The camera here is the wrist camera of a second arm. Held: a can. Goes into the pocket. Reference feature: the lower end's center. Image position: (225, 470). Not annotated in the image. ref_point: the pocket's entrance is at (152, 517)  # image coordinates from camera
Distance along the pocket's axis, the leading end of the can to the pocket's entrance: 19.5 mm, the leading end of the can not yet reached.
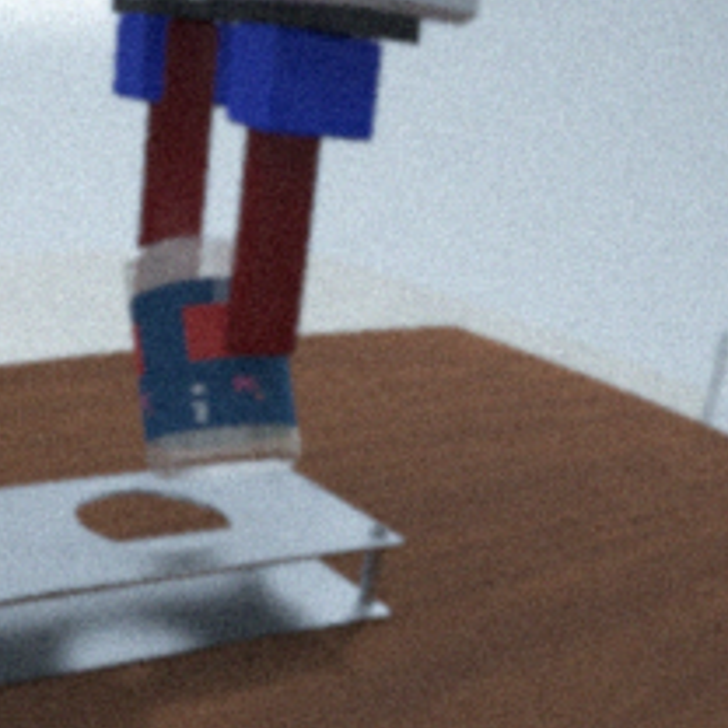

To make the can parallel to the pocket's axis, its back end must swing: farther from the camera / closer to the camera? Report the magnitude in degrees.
25 degrees closer

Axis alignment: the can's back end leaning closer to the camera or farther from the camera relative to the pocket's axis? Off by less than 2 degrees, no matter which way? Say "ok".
Farther

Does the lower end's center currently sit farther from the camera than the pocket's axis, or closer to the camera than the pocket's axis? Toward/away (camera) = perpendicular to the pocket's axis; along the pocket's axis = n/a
Closer

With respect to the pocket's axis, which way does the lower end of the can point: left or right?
Right

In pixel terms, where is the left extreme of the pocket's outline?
(75, 509)

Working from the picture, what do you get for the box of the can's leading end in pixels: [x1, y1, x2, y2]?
[158, 461, 293, 479]

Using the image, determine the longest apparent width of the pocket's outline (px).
156

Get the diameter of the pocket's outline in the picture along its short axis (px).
59

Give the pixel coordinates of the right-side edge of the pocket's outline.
(230, 527)

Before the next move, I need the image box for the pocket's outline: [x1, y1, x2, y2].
[74, 489, 230, 549]

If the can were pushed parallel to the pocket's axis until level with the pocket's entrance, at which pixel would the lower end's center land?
(216, 541)

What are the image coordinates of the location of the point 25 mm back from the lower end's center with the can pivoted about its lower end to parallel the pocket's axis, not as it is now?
(236, 375)

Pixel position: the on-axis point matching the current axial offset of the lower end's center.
(159, 448)

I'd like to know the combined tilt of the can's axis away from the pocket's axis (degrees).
28

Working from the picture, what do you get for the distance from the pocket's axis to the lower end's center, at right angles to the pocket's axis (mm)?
20
